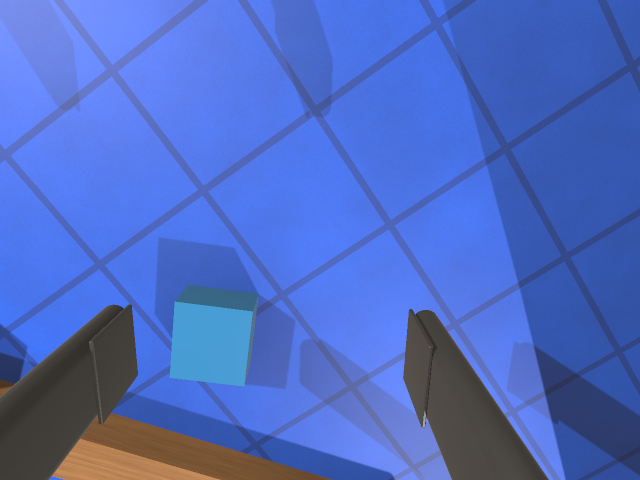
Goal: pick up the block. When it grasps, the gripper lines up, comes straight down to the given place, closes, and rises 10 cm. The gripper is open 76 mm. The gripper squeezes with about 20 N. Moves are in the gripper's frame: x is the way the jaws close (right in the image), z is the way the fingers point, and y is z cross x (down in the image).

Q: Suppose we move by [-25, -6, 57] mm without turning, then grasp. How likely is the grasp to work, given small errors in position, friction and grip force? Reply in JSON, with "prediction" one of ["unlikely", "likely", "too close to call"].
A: {"prediction": "unlikely"}

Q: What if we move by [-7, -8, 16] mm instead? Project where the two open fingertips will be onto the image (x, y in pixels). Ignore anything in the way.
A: [131, 293] and [374, 297]

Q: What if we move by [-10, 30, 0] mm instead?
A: [110, 432] and [365, 435]

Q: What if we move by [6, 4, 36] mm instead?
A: [193, 303] and [400, 307]
